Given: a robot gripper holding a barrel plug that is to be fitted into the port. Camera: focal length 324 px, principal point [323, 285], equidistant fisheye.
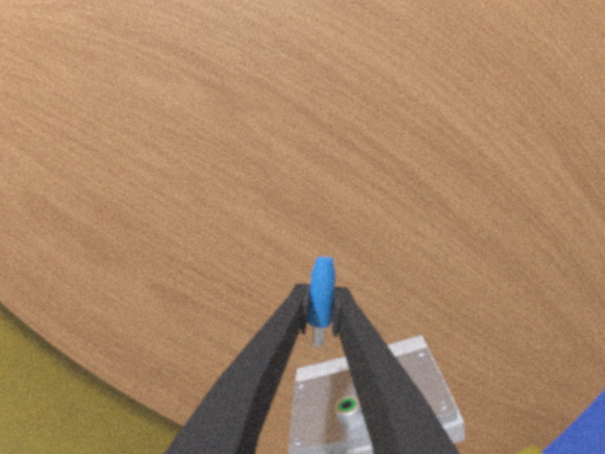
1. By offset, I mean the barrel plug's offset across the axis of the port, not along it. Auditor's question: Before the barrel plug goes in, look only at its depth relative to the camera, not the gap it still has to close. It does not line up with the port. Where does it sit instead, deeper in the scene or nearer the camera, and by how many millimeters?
Deeper in the scene, 5 mm

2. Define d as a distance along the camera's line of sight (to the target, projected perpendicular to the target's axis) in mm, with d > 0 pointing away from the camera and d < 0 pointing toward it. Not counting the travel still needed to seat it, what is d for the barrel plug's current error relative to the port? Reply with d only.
5

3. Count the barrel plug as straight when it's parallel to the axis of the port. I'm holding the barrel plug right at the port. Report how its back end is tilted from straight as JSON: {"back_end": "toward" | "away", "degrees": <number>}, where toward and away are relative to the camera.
{"back_end": "away", "degrees": 3}

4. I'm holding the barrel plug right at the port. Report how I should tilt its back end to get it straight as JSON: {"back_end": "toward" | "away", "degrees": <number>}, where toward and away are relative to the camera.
{"back_end": "toward", "degrees": 3}

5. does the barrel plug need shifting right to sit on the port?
yes

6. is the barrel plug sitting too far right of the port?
no

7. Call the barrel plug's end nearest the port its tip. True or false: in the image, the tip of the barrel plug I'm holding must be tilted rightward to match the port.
True

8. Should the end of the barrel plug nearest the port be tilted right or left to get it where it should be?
right
